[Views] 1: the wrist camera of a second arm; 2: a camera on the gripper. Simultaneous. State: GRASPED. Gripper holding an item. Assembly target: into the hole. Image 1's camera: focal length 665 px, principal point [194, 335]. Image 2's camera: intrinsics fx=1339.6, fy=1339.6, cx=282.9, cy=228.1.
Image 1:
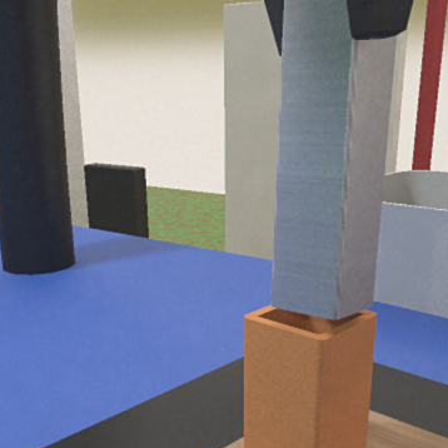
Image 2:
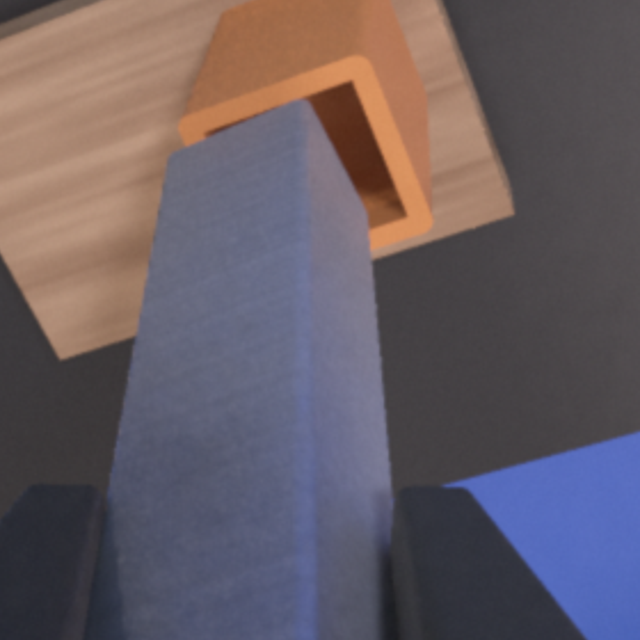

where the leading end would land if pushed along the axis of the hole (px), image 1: [321, 320]
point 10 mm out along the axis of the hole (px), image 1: [312, 279]
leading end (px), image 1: [321, 306]
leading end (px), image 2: [268, 189]
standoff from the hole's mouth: 4.0 mm
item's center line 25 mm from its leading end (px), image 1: [328, 209]
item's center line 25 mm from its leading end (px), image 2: [264, 298]
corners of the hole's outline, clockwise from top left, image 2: [203, 132], [352, 79], [408, 217], [264, 264]
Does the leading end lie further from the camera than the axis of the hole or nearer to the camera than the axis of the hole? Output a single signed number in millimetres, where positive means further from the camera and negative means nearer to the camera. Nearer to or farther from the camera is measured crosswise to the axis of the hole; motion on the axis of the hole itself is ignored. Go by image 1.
-3.8
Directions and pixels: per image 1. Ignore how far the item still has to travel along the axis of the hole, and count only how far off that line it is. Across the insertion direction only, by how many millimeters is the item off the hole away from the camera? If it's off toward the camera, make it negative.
-3.8 mm
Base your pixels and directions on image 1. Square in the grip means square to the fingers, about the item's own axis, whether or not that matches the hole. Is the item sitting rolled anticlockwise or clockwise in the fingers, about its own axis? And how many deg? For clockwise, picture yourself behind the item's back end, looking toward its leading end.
27° anticlockwise
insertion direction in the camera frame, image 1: [0.02, 0.93, 0.37]
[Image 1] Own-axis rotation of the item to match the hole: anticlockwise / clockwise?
clockwise
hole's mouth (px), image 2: [306, 175]
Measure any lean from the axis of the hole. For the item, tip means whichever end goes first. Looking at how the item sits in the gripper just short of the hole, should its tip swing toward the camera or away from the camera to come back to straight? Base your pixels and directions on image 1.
Its tip should swing 5° away from the camera.
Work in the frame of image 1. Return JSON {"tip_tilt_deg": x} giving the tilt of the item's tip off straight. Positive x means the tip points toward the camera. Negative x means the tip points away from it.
{"tip_tilt_deg": 5}
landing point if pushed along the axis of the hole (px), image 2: [271, 176]
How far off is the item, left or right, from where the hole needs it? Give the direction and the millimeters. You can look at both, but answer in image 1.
2.8 mm right
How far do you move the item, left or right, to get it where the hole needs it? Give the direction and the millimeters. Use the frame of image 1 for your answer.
2.8 mm left
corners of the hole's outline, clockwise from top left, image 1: [256, 316], [302, 297], [364, 313], [320, 334]
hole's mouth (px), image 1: [310, 315]
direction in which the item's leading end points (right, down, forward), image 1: [-0.01, 0.96, 0.29]
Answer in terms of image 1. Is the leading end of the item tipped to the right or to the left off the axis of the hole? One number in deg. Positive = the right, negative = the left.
-1
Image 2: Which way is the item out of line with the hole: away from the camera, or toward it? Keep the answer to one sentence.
It is out of line away from the camera.
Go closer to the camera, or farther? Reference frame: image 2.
Closer.
